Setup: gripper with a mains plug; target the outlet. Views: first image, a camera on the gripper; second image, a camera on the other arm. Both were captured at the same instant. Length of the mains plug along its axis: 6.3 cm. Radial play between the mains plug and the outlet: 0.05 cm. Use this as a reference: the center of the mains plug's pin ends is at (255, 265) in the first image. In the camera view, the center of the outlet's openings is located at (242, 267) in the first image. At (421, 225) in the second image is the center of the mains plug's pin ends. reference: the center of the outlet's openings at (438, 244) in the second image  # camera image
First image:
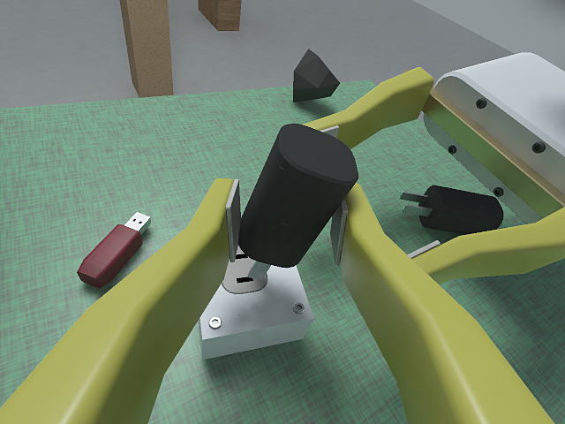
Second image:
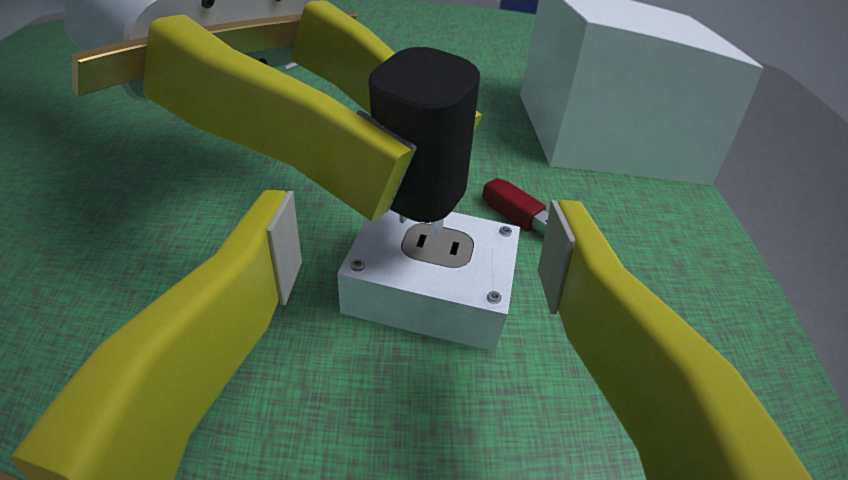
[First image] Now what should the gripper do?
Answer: Swing the mains plug's back end 11° to the left and 3° toward the viewer, pivoting on its lower end. Turn it 17° anticlockwise, as seen from its back end. Move the mains plug 5.6 mm to the left and 4.8 mm away from the viewer. Then slide it straight in.

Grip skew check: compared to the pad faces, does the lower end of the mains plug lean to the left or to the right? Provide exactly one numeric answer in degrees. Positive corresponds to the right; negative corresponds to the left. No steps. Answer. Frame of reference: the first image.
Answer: -21

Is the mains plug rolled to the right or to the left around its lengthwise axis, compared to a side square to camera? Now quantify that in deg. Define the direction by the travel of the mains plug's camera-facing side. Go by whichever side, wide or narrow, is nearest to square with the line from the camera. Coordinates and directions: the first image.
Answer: right, 19°

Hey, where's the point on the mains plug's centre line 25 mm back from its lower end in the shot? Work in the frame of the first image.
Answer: (276, 228)

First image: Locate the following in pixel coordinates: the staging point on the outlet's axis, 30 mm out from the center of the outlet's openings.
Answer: (249, 225)

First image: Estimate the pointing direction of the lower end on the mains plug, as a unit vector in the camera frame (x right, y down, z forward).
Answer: [-0.38, 0.66, 0.65]

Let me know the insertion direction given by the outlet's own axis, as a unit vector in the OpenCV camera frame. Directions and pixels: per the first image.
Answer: [-0.19, 0.67, 0.71]

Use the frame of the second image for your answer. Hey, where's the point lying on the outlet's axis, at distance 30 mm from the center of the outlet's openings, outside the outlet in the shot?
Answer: (447, 178)

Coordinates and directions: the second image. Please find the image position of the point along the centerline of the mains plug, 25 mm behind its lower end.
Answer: (422, 175)

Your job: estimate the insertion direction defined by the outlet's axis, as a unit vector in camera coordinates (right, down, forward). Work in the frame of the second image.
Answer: [-0.09, 0.74, 0.67]

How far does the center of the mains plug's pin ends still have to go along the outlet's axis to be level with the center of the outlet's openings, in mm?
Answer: 10.7 mm

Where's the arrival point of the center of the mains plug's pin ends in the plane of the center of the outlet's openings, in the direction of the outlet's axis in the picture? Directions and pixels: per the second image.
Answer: (418, 247)

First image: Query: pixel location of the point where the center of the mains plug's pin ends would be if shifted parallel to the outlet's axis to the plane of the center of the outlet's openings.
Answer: (252, 278)

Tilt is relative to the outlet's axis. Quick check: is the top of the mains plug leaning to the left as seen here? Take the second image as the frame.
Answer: Yes.
